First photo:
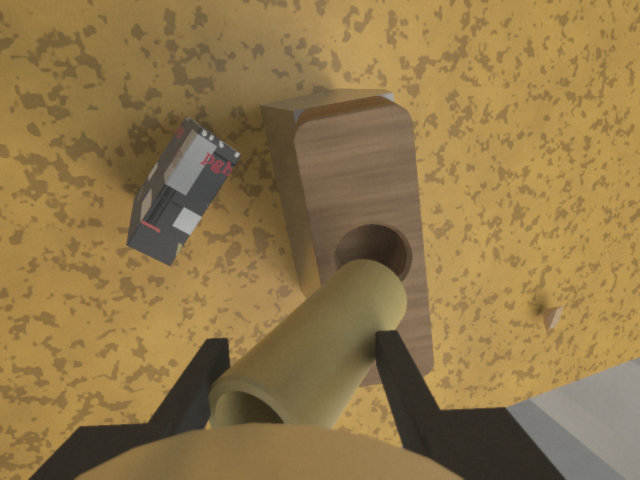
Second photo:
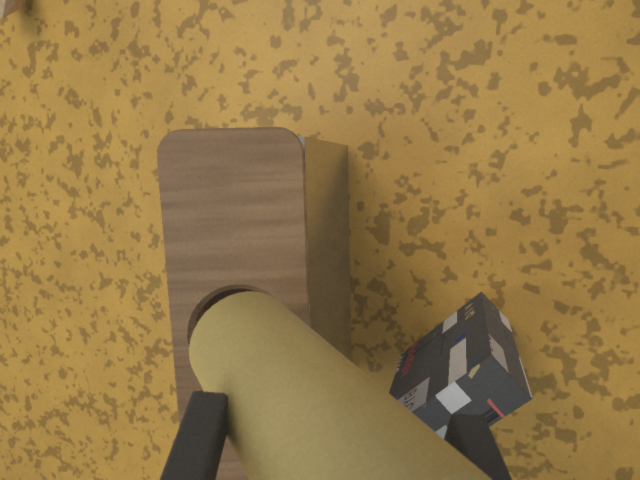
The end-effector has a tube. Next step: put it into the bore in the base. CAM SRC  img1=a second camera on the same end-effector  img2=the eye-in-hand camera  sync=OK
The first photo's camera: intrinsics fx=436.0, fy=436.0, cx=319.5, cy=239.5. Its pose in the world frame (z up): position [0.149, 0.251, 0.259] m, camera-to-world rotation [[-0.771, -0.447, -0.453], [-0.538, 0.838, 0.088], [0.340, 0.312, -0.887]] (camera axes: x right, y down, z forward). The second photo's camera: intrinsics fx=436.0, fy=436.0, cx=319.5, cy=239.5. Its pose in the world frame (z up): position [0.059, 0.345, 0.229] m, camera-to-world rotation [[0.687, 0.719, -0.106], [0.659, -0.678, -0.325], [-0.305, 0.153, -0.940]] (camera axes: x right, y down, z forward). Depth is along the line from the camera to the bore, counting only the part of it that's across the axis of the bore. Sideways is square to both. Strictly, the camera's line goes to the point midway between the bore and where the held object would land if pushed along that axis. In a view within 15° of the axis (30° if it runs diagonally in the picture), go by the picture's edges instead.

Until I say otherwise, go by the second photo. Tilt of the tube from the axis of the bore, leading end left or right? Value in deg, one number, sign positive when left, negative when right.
28
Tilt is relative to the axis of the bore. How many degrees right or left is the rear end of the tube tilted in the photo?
28° right.
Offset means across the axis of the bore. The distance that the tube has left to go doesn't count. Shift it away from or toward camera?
Away
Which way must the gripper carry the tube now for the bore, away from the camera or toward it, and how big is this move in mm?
Away from the camera, 6 mm.
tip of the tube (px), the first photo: x=368, y=295
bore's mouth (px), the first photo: x=371, y=260
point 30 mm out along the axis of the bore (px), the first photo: x=381, y=297
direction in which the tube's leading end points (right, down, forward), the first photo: [0.46, -0.32, 0.83]
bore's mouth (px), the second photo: x=240, y=335
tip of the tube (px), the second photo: x=243, y=342
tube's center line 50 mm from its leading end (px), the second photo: x=338, y=460
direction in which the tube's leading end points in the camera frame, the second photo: [-0.49, -0.22, 0.84]
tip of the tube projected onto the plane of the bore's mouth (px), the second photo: x=252, y=319
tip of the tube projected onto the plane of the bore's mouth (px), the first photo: x=363, y=272
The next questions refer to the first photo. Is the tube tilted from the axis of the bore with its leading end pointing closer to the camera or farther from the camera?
farther
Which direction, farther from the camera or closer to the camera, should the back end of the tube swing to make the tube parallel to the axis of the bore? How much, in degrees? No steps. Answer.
farther, 10 deg
